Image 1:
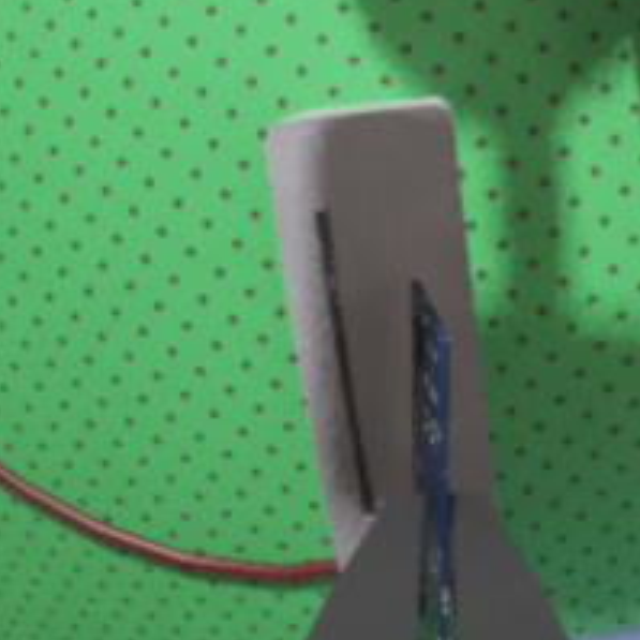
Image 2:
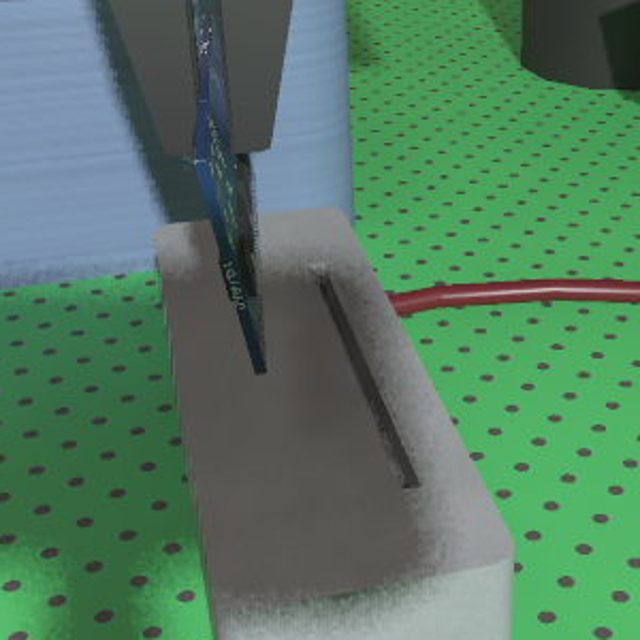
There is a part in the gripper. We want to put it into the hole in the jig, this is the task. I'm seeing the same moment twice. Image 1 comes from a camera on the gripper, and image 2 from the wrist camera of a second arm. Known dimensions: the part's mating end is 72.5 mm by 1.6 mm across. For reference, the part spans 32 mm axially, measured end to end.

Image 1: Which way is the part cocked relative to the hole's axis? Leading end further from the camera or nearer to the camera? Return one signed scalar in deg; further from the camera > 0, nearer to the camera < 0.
2
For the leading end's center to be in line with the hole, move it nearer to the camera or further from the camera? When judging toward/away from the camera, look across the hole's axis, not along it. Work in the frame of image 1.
nearer
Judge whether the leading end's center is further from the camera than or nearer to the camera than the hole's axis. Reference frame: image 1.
further
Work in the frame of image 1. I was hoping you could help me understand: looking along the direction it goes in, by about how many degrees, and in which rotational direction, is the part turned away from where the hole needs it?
7° clockwise
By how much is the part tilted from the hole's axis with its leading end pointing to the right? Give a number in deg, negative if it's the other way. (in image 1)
-9
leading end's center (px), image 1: x=416, y=449
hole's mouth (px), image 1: x=345, y=378
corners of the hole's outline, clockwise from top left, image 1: x=315, y=217, x=326, y=216, x=374, y=514, x=364, y=515
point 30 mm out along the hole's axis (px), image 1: x=326, y=444
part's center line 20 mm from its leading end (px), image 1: x=432, y=500
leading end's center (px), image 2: x=255, y=261
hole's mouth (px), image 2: x=358, y=357
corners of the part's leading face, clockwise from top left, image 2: x=247, y=182, x=255, y=180, x=266, y=368, x=255, y=371
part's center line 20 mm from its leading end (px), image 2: x=224, y=148
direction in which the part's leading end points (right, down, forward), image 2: [0.16, 0.86, 0.49]
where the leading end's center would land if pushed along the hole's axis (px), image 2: x=262, y=337
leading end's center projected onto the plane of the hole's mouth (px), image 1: x=417, y=418
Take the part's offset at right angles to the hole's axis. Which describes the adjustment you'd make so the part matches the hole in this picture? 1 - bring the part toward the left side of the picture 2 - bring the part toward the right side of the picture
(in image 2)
2
